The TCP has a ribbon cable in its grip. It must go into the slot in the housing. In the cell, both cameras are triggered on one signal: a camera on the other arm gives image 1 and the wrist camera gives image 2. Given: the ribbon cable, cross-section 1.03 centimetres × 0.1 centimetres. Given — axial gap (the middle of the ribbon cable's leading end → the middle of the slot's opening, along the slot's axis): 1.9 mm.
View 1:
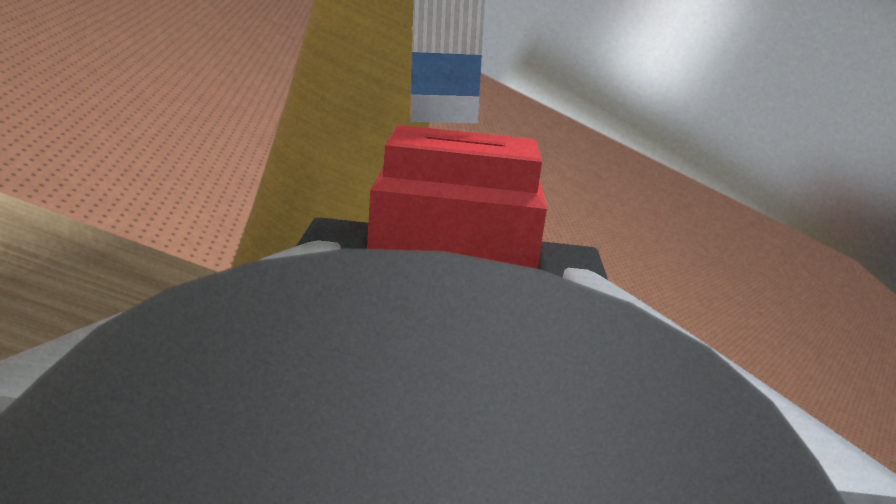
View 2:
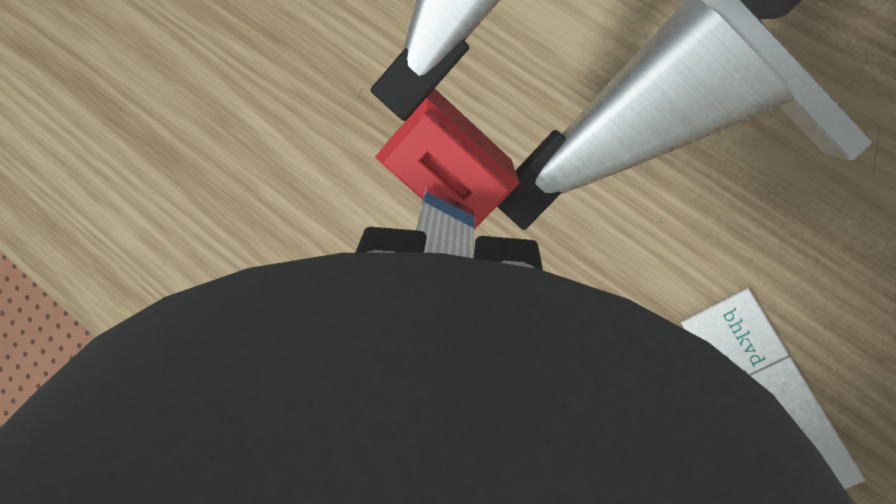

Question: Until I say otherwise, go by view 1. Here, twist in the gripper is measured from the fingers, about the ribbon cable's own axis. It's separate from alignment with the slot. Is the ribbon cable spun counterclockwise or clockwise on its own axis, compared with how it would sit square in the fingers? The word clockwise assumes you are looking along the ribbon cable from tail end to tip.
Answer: clockwise
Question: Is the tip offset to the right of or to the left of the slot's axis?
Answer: left
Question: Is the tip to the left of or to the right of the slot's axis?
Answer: left
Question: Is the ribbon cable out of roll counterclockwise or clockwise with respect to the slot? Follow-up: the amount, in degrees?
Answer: 14° counterclockwise
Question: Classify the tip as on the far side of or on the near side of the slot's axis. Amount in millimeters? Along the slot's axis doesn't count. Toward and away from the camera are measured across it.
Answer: 3 mm to the far side
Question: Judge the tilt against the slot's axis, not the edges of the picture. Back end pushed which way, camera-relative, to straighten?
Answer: Toward the camera.
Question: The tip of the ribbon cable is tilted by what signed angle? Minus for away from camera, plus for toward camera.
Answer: +3°
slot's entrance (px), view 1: (465, 140)
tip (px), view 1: (443, 121)
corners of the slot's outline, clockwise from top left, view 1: (427, 134), (503, 142), (503, 146), (426, 138)
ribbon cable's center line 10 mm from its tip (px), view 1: (447, 53)
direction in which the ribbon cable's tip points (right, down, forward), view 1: [-0.05, 0.95, 0.32]
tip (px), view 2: (450, 200)
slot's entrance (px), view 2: (445, 176)
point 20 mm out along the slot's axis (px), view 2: (440, 199)
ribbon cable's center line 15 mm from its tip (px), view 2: (446, 226)
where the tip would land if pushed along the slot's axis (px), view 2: (450, 198)
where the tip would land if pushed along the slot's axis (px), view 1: (442, 134)
